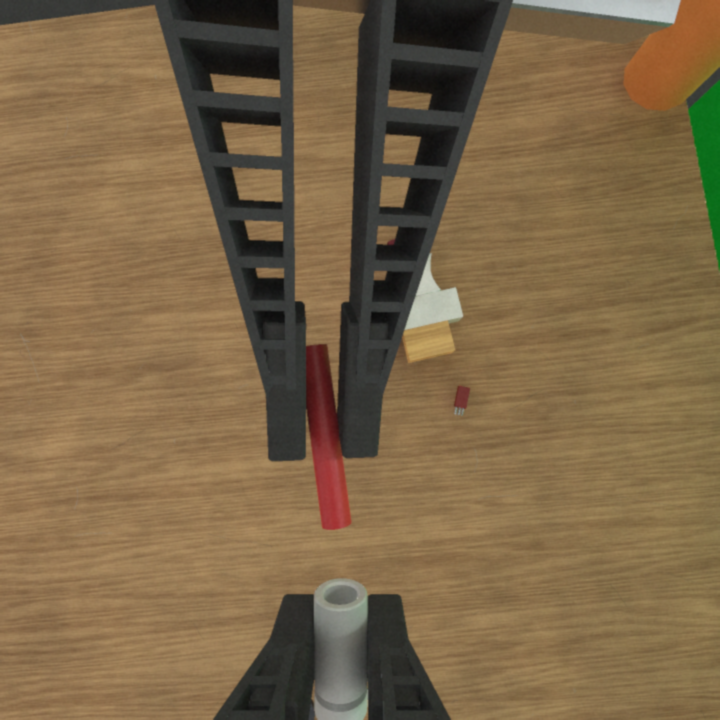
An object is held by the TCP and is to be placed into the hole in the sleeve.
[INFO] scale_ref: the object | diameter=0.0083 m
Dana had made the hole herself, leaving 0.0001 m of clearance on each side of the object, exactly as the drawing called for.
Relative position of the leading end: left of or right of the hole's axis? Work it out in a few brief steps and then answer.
Leading end at (336, 524), hole at (340, 592)
Gap along the axis ≈ 12.3 mm
Pushed straight in, it lands at (336, 567)
Its miss has a component of 3.8 px left
Scale that way ≈ 3.79 px/mm
Offset = 3.8 / 3.79 = 1.0 mm
Final answer: Left

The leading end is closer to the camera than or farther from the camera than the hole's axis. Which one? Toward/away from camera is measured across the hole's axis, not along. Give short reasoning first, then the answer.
Leading end at (336, 524), hole at (340, 592)
Gap along the axis ≈ 12.3 mm
Pushed straight in, it lands at (336, 567)
Its miss has a component of 25.0 px farther from the camera
Scale that way ≈ 2.16 px/mm
Offset = 25.0 / 2.16 = 11.6 mm
Final answer: Farther

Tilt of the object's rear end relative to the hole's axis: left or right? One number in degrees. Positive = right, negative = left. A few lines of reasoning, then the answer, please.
Leading end at (336, 524)
30 mm back along its center line: (322, 416)
If it were straight, that would be at (336, 416)
The difference has a component of 14.5 px left
At about 3.63 px/mm, that's 14.5 / 3.63 = 4.0 mm
Its rear end leans asin(4.0 / 30) = 8° that way, so its leading end points right
Final answer: -8

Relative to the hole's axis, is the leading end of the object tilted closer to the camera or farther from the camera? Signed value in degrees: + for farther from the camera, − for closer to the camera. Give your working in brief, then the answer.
Leading end at (336, 524)
30 mm back along its center line: (322, 416)
If it were straight, that would be at (336, 416)
The difference has a component of 2.2 px farther from the camera
At about 0.67 px/mm, that's 2.2 / 0.67 = 3.3 mm
Its rear end leans asin(3.3 / 30) = 6° that way, so its leading end points closer to the camera
Final answer: -6
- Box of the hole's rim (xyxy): [323, 582, 357, 603]
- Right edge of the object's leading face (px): (351, 521)
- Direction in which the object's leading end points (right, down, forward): [0.14, 0.99, -0.05]
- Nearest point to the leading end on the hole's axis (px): (340, 544)
